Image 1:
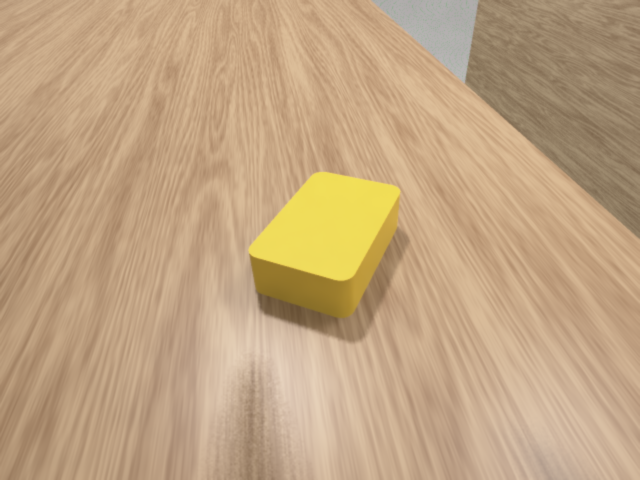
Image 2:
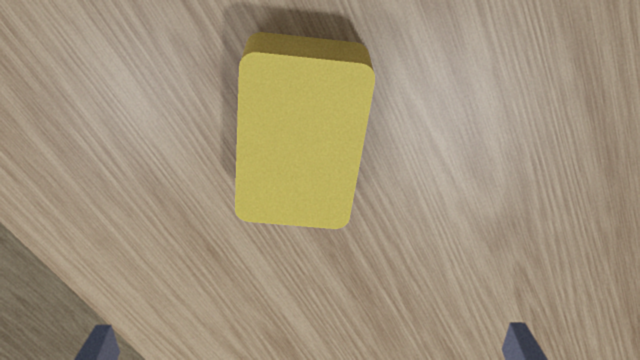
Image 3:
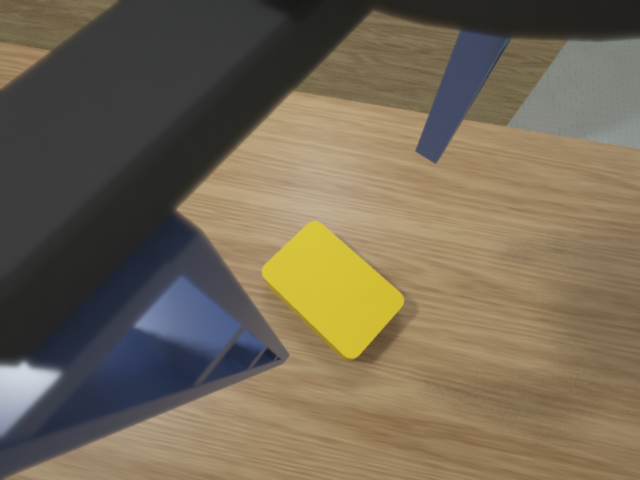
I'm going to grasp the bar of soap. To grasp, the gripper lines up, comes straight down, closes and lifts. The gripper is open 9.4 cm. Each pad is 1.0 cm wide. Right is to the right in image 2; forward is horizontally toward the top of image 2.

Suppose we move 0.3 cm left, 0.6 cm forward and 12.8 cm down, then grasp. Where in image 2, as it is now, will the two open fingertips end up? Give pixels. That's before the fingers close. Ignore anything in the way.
(197, 94) and (411, 94)

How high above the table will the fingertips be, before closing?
0.5 cm

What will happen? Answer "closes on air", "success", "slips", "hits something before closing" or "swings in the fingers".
success

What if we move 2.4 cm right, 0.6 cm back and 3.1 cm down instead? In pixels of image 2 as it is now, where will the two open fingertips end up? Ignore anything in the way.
(234, 266) and (549, 265)

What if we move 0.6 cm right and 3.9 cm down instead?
(176, 234) and (486, 233)
